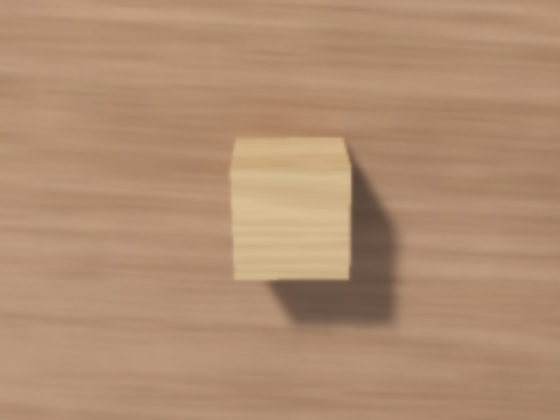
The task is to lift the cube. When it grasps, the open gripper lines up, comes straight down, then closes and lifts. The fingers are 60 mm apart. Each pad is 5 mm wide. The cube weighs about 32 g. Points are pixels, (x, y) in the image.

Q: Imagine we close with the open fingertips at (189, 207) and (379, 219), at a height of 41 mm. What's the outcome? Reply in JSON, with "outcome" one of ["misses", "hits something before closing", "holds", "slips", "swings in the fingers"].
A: {"outcome": "misses"}
